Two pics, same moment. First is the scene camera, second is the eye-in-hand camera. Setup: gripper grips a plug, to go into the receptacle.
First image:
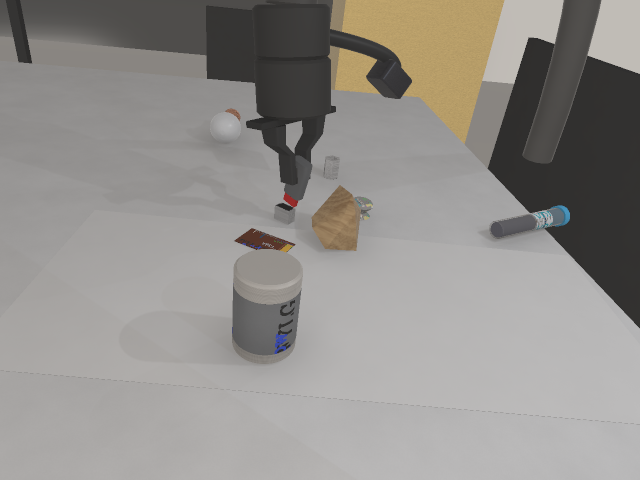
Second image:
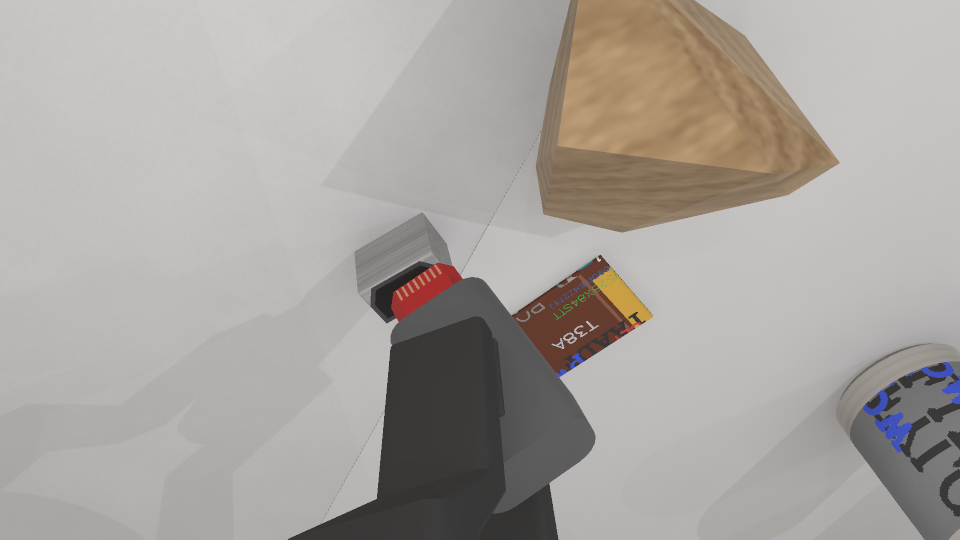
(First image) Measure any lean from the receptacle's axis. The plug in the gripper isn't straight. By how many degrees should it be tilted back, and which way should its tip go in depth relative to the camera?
10°, tip toward the camera

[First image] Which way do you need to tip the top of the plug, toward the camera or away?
away

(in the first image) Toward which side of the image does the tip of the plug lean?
Left

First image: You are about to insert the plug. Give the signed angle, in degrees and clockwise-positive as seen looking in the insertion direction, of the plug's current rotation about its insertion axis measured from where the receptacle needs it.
+5°

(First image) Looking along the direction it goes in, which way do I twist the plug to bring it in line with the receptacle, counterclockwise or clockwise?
Twist it 5° counterclockwise.

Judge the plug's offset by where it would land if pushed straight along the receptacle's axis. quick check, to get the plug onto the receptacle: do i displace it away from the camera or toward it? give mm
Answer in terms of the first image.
away from the camera, 1 mm

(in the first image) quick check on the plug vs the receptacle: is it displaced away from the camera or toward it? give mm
toward the camera, 1 mm

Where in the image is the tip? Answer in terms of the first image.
(290, 202)

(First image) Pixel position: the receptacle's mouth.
(285, 206)

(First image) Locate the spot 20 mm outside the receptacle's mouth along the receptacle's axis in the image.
(286, 189)

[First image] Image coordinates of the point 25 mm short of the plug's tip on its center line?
(296, 183)

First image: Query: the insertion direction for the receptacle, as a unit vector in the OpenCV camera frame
[-0.10, 0.85, 0.52]

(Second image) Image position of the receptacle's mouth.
(408, 289)

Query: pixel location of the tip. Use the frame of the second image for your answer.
(423, 288)

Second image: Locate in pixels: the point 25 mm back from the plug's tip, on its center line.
(470, 362)

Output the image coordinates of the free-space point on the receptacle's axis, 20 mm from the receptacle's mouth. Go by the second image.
(419, 354)

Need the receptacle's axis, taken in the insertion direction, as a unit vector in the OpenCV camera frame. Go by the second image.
[-0.19, -0.61, 0.77]

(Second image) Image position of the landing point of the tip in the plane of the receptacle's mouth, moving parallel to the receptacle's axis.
(420, 271)

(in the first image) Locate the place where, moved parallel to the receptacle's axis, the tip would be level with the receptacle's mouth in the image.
(290, 207)

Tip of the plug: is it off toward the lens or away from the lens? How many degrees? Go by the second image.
Away from the lens, 3°

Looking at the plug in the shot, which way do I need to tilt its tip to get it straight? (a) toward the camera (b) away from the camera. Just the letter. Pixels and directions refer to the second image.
a
